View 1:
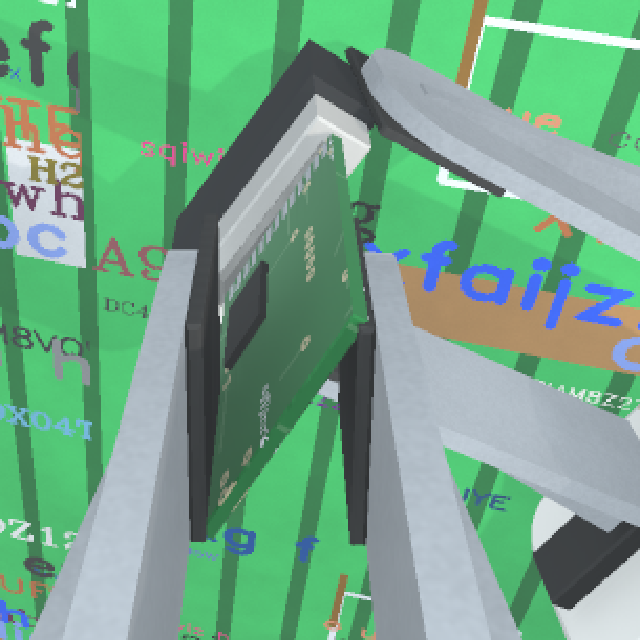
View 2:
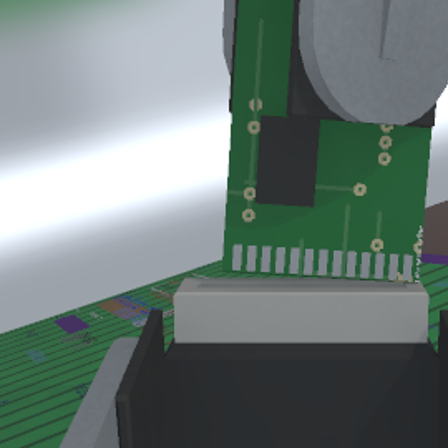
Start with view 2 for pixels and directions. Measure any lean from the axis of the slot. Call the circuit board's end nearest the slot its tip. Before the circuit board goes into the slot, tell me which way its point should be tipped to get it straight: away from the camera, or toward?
Away
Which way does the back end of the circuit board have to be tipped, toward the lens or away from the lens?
Toward the lens
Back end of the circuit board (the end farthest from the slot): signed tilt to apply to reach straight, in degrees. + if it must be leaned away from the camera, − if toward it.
-3°
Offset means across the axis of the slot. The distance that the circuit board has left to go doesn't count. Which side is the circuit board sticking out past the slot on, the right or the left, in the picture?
right
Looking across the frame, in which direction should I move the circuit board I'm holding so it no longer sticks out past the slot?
To the left.
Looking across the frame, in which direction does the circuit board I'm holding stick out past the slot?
To the right.
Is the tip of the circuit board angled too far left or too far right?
Too far left
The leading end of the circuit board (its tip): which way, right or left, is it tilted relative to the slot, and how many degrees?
Left, 4°
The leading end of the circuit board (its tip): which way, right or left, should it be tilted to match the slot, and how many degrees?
Right, 4°
